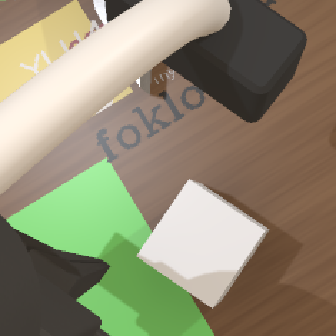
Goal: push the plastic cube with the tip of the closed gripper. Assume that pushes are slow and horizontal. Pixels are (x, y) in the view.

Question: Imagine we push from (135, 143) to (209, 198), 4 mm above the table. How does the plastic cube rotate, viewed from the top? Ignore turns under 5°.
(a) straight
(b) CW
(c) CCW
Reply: b
